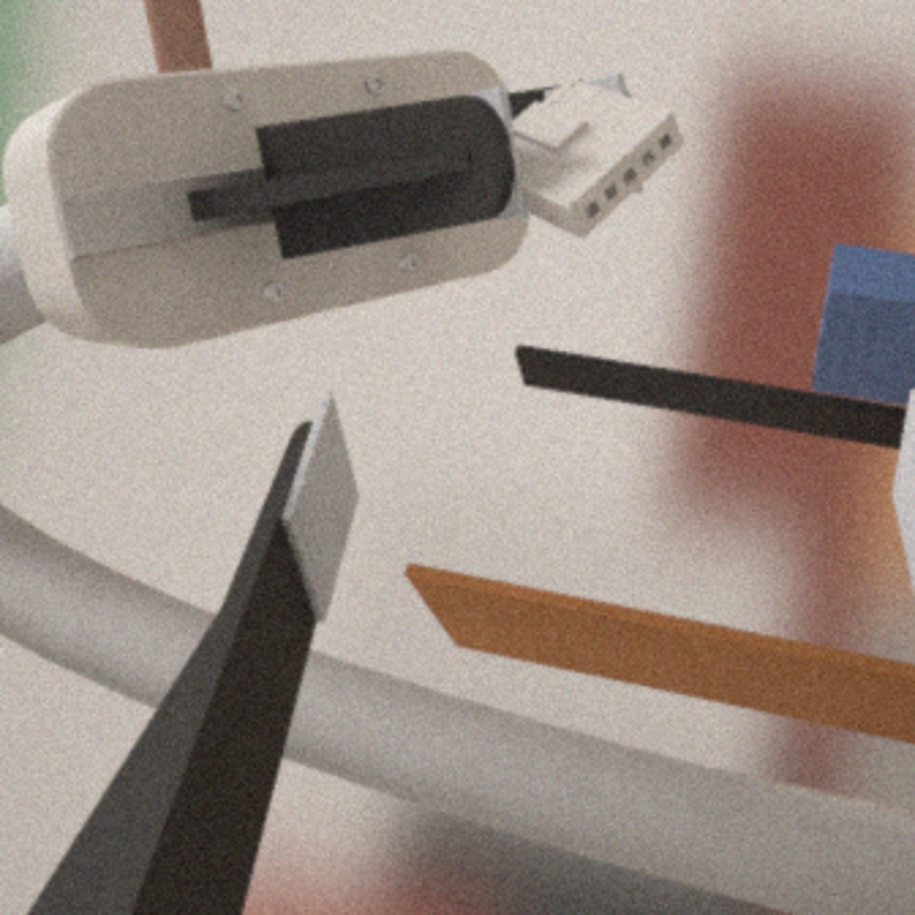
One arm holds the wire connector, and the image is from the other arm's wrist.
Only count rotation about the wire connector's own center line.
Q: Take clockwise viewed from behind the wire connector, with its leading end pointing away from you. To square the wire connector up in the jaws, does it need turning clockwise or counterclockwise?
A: Counterclockwise
